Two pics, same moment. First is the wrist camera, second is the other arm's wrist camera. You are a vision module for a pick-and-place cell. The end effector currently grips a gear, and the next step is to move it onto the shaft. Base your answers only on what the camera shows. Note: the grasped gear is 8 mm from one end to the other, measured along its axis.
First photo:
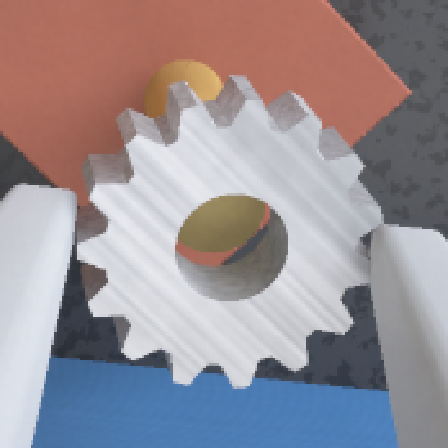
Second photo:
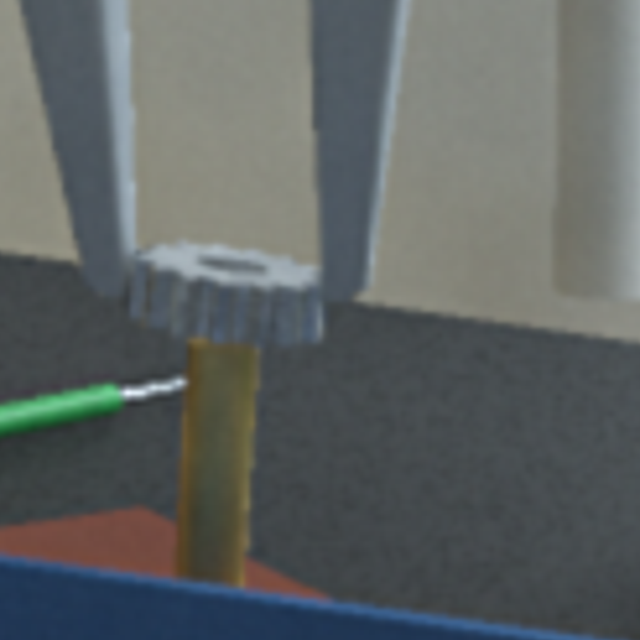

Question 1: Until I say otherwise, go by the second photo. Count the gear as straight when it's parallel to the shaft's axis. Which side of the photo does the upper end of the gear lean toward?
The right.
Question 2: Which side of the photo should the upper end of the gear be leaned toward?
The left.
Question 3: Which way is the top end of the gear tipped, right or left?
It's tipped right.
